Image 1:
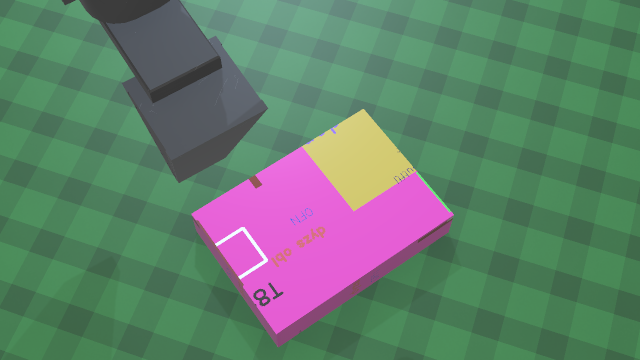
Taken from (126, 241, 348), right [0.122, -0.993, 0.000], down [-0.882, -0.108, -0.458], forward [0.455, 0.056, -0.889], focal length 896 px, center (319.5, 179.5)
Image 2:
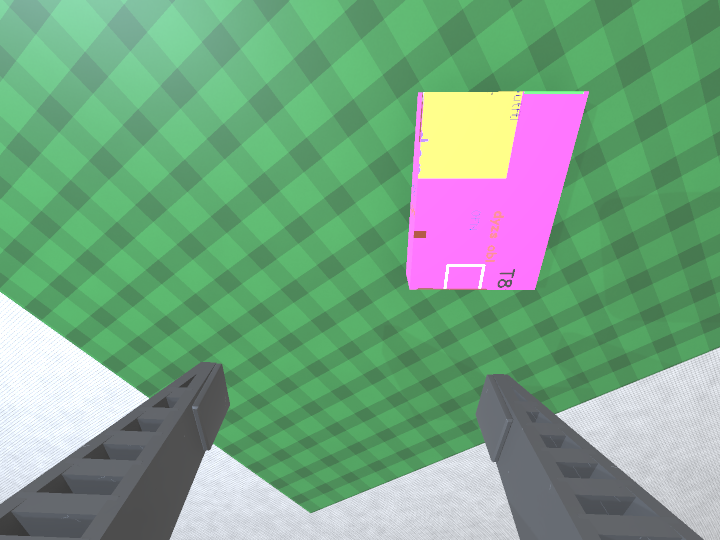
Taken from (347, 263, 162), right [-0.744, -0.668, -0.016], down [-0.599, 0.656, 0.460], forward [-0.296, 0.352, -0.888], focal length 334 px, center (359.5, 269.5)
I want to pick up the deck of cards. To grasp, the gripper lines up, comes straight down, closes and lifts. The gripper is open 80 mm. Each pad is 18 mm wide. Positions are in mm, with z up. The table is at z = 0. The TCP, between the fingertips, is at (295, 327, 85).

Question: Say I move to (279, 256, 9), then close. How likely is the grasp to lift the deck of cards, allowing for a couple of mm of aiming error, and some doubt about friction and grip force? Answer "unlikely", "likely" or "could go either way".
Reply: likely

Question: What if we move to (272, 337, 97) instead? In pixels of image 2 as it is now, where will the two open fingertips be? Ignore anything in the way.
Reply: (257, 465) and (509, 475)

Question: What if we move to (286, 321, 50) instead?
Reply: (283, 321) and (477, 329)

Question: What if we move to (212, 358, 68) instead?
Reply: (357, 478) and (528, 485)

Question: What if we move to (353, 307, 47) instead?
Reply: (152, 185) and (383, 195)

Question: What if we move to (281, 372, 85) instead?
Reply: (193, 467) and (406, 475)

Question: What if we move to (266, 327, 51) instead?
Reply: (313, 356) and (498, 364)

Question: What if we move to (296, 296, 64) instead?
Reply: (295, 285) and (530, 295)

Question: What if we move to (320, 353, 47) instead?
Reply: (175, 318) and (364, 325)
